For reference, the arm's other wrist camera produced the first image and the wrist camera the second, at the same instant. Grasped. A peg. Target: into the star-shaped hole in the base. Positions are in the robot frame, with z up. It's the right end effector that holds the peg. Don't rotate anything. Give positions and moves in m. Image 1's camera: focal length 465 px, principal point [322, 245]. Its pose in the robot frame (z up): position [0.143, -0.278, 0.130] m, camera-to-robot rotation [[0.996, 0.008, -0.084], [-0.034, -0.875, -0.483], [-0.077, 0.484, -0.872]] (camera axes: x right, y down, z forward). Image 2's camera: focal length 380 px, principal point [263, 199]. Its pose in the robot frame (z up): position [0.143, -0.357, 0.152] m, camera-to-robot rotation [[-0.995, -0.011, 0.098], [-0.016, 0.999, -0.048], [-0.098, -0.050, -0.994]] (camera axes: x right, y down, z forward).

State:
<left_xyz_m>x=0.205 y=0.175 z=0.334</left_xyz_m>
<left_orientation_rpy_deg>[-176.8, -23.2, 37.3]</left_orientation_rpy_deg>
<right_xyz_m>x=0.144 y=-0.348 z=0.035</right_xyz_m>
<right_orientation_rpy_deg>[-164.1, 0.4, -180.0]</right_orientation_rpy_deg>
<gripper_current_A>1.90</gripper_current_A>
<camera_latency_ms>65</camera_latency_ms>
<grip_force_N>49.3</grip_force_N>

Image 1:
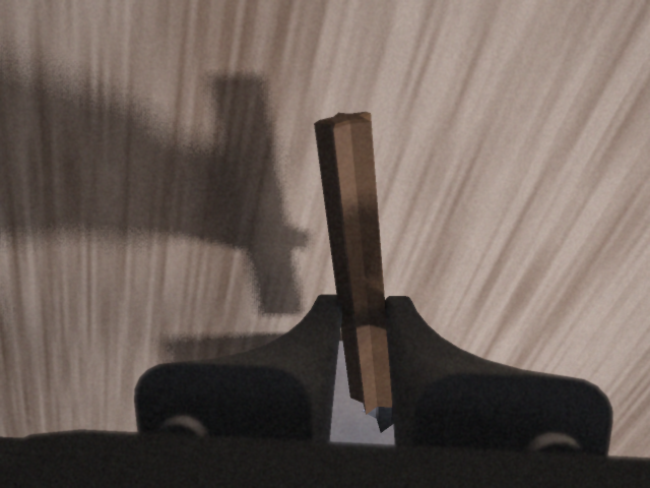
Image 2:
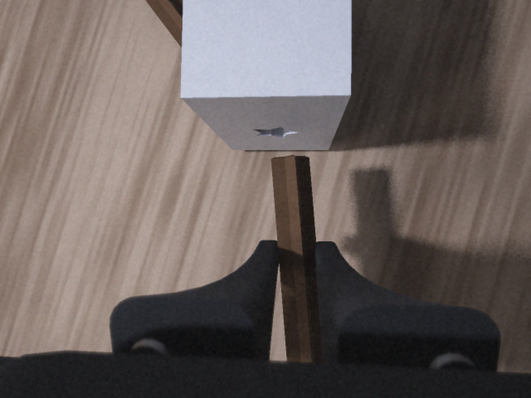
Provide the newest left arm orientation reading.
[-176.8, -23.2, 37.3]
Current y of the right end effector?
-0.348
